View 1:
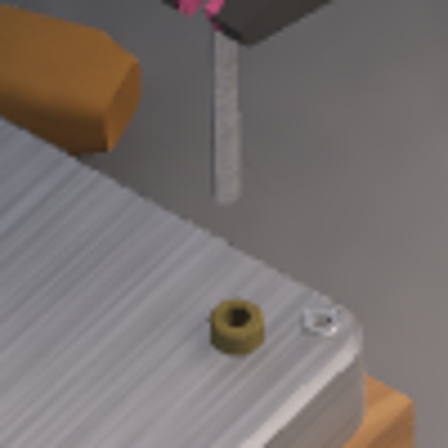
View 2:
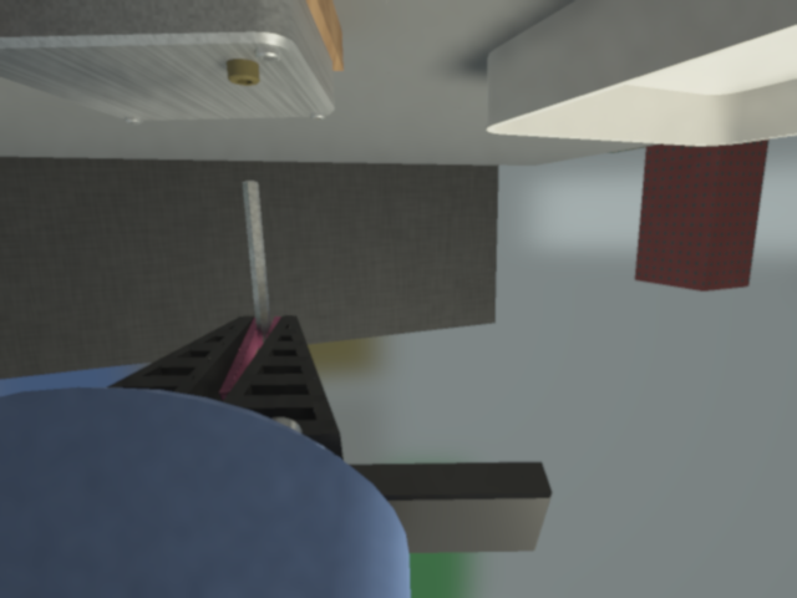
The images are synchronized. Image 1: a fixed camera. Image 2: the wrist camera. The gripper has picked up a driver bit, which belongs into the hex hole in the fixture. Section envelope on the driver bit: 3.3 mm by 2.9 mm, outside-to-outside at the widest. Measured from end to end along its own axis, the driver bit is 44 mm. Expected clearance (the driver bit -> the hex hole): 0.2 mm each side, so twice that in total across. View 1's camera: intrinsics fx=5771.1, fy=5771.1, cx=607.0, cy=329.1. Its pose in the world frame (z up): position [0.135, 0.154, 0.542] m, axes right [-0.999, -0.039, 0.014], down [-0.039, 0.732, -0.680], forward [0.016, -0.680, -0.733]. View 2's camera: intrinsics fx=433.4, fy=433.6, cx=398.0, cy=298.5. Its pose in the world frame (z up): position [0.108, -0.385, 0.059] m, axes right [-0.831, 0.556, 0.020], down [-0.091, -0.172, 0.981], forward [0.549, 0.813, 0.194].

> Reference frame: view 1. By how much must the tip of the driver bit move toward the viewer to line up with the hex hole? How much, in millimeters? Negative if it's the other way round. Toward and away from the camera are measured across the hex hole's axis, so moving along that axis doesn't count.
0.2

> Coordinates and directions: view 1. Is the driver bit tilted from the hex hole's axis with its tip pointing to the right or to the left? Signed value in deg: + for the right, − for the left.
-1

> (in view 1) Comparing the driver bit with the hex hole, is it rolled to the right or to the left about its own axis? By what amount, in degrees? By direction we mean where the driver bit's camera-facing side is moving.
Hard to tell from this view: somewhere between 5 degrees left and 28 degrees right. I'd look again from closer, or from another side.

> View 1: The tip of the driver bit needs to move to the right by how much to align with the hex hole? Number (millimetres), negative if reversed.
0.6
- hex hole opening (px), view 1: (236, 316)
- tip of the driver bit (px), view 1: (225, 196)
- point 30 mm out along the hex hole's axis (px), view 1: (227, 141)
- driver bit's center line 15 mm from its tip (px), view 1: (224, 106)
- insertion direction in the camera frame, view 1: [-0.01, 0.68, 0.73]
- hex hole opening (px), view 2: (244, 81)
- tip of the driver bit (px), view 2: (250, 181)
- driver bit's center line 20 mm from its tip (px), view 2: (258, 271)
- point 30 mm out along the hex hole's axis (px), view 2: (255, 224)
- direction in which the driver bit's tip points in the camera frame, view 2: [-0.04, -0.98, -0.18]
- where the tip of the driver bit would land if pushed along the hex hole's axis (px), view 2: (241, 82)
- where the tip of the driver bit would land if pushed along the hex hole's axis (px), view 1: (231, 315)

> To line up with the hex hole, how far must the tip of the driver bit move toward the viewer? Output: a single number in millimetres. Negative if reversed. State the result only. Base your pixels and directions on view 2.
0.4

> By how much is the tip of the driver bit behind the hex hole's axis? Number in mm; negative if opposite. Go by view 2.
0.4
